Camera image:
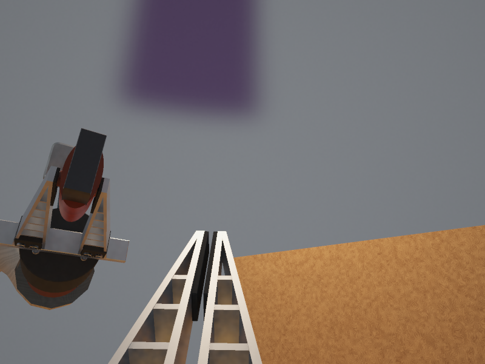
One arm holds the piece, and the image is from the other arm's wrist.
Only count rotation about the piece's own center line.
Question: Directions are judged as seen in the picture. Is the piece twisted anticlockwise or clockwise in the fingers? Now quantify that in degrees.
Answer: 2° clockwise

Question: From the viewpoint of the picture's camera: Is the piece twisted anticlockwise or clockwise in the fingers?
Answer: clockwise
